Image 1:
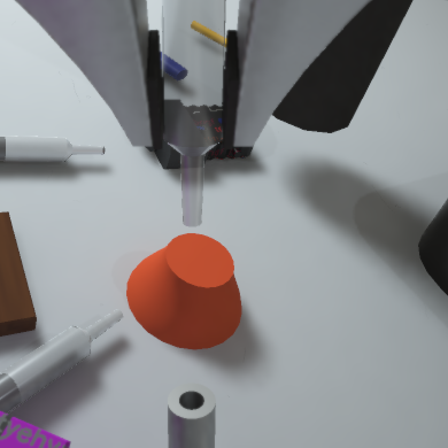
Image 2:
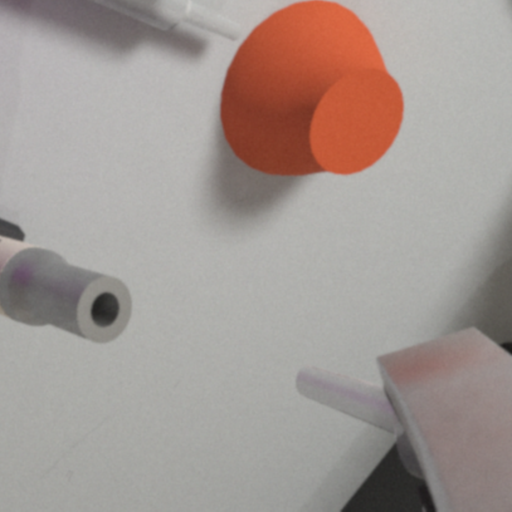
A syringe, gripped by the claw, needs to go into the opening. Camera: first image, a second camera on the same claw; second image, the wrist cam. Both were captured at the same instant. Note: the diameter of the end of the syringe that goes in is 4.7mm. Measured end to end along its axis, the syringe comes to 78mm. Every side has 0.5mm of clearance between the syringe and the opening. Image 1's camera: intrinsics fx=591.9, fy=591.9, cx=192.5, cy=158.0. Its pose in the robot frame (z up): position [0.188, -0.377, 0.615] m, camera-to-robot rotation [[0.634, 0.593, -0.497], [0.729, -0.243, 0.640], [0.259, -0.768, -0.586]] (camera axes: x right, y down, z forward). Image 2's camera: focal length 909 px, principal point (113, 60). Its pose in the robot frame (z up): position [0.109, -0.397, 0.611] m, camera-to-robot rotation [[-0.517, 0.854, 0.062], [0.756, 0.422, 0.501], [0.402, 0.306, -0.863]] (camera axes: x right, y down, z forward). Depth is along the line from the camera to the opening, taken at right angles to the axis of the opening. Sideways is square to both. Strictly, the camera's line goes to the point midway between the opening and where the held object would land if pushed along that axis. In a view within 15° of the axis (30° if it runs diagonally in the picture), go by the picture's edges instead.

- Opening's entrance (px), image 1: (191, 400)
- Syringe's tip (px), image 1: (192, 222)
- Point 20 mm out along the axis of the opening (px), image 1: (191, 326)
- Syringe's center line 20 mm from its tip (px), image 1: (192, 126)
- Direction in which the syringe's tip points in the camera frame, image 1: [-0.01, 0.93, 0.36]
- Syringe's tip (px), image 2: (306, 380)
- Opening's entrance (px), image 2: (105, 309)
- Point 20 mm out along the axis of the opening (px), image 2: (181, 335)
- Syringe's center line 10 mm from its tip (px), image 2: (370, 403)
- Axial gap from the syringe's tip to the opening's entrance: 45 mm
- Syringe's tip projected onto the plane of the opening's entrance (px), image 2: (103, 310)
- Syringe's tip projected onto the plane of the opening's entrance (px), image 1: (191, 401)
